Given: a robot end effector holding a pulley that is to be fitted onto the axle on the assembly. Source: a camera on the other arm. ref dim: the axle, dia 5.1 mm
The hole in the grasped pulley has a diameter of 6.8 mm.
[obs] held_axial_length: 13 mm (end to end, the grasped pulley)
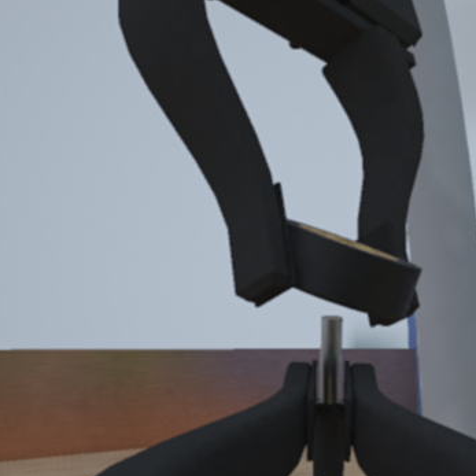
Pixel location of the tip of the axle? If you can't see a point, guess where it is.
(331, 317)
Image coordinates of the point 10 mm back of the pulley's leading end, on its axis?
(345, 252)
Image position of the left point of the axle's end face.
(321, 317)
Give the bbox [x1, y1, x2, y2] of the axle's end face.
[321, 315, 342, 319]
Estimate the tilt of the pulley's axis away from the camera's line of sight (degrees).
83 degrees
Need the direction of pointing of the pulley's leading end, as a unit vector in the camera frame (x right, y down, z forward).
[-0.34, 0.94, 0.08]
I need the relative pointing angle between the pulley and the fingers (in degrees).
42 degrees
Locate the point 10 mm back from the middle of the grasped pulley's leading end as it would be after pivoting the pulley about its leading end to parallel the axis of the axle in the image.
(332, 249)
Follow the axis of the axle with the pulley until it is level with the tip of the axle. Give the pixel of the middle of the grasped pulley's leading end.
(330, 314)
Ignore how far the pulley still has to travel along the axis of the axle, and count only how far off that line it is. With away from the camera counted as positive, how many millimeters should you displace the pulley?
-3 mm
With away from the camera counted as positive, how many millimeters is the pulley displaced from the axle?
3 mm
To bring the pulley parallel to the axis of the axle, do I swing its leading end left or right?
right
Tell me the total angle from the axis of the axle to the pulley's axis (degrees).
18 degrees
